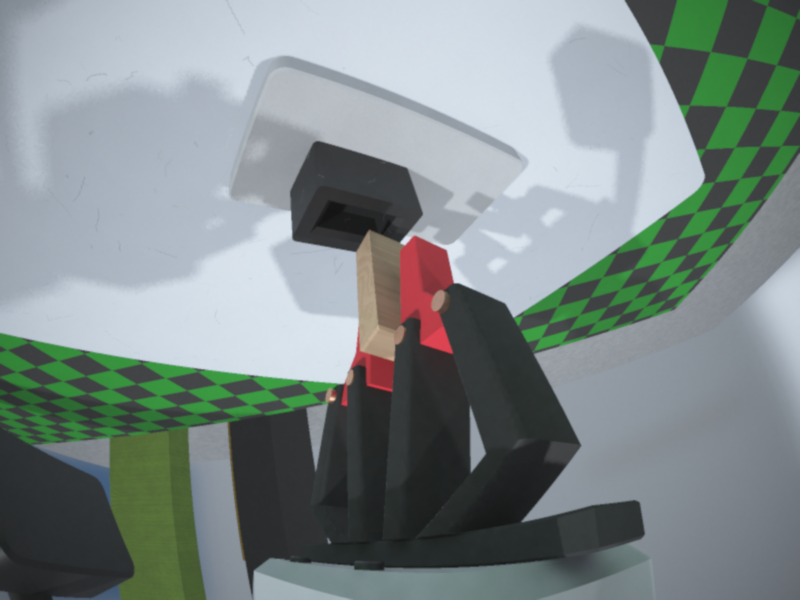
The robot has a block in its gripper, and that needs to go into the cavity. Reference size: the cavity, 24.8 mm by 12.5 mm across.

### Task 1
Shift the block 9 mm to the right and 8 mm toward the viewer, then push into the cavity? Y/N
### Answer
No. That move goes the wrong way. Swing the block's tail end 3° to the right and 20° away from the viewer, pivoting on its tip. Shift the block 9 mm to the left and 8 mm toward the viewer. Then guide it straight in.

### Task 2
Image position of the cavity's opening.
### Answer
(357, 225)

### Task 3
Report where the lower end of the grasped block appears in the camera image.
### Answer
(391, 252)

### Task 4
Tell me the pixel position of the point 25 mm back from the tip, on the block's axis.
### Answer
(399, 298)

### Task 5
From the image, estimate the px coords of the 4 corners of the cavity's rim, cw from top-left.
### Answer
(331, 205), (397, 221), (380, 243), (317, 230)

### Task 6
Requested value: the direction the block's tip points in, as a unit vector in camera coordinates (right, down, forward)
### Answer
[-0.11, -0.64, 0.76]

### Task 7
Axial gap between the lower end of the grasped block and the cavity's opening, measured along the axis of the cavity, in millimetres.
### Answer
8 mm

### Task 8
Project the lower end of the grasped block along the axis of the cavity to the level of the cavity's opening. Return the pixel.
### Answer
(386, 234)

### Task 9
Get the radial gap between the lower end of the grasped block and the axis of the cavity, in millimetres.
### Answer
12 mm
